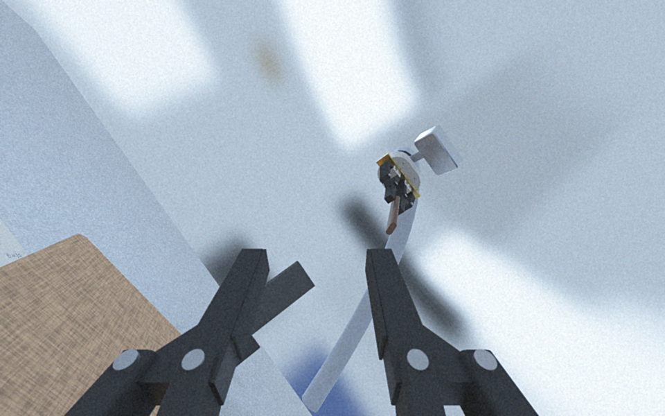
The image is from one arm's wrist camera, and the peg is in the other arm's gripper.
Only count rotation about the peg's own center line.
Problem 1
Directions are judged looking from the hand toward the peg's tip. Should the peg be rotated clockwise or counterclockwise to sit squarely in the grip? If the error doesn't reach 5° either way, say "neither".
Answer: Counterclockwise
